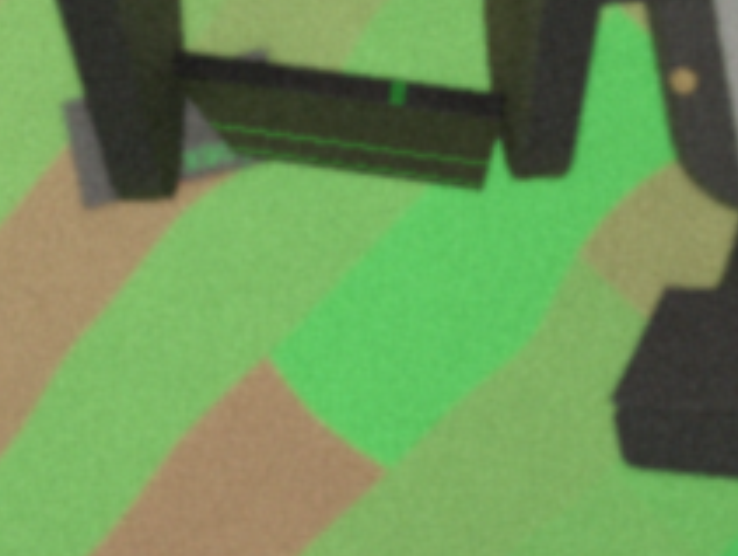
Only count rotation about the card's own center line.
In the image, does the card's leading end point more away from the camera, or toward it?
Away

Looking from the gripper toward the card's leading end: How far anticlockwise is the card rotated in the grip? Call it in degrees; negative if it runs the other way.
-12
